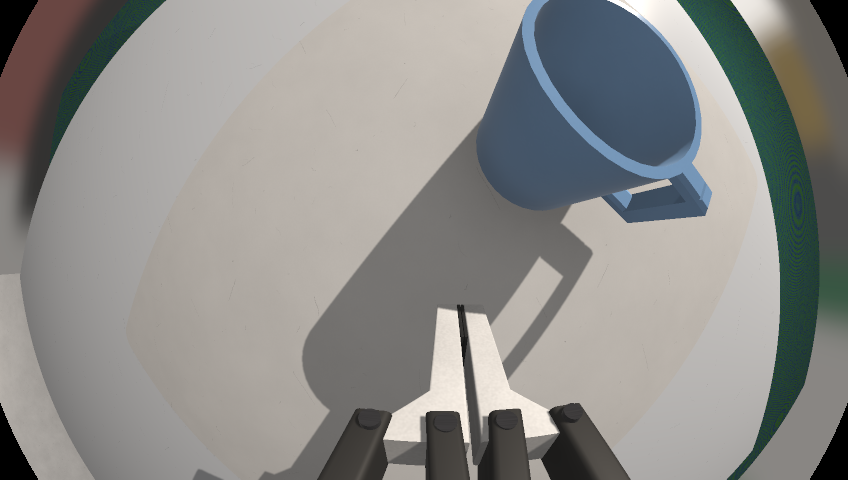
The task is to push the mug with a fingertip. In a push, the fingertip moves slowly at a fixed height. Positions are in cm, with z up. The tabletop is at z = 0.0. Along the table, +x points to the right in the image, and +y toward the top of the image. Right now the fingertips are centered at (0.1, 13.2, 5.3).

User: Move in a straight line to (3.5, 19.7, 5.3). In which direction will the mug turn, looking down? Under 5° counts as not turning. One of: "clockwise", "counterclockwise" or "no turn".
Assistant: clockwise
